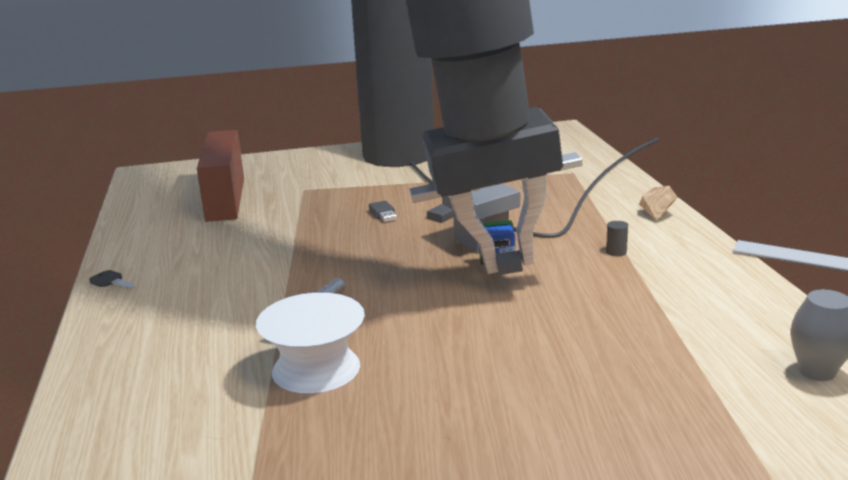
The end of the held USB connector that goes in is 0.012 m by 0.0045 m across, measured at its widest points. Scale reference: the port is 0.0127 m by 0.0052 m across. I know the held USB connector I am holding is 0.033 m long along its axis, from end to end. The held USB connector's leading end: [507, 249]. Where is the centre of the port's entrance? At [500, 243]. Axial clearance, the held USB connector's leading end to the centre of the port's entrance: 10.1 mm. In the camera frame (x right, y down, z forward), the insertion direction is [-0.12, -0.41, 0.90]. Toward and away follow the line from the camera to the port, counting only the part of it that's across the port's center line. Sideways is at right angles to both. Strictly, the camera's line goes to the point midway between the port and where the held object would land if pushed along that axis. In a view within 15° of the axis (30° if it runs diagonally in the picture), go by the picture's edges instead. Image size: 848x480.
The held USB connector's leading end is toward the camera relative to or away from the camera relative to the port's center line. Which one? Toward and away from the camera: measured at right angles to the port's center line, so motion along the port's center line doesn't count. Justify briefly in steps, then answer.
Leading end at [507, 249], port at [500, 243]
Gap along the axis ≈ 10.1 mm
Pushed straight in, it lands at [504, 244]
Its miss has a component of 2.5 px away from the camera
Scale that way ≈ 1.16 px/mm
Offset = 2.5 / 1.16 = 2.2 mm
Answer: away

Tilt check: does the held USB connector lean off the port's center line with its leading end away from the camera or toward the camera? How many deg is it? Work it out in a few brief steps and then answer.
If it were straight, the held USB connector would be seen about 28° from end-on
It's seen about 24° from end-on
Its back end leans 28 - 24 = 4° toward the camera, so its leading end points away from the camera
Answer: away, 4 degrees

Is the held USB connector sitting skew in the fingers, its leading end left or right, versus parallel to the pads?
right

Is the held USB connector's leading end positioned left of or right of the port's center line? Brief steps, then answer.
Leading end at [507, 249], port at [500, 243]
Gap along the axis ≈ 10.1 mm
Pushed straight in, it lands at [504, 244]
Its miss has a component of 3.0 px right
Scale that way ≈ 1.31 px/mm
Offset = 3.0 / 1.31 = 2.3 mm
Answer: right

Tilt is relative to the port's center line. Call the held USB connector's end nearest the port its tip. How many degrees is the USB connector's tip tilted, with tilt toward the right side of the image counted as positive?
7°

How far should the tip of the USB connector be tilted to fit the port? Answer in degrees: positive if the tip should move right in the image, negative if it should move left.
-7°
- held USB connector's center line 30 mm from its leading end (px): [510, 266]
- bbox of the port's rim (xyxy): [492, 239, 508, 247]
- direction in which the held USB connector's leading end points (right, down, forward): [0.02, -0.39, 0.92]
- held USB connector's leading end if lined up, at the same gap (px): [503, 249]
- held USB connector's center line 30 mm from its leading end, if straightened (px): [515, 267]
